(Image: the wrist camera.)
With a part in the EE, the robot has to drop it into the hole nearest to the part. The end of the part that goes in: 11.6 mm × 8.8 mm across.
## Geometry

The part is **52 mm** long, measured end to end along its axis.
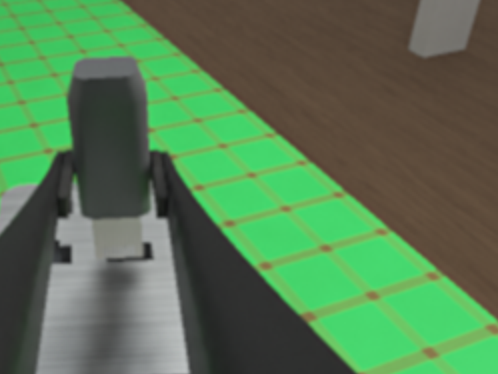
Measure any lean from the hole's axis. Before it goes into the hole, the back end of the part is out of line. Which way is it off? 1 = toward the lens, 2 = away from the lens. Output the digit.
1
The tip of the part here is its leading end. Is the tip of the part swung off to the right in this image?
Yes.
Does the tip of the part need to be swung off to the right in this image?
No.
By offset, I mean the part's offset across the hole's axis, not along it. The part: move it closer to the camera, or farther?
Farther
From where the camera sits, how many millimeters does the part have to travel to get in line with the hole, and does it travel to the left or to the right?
2.5 mm, to the right
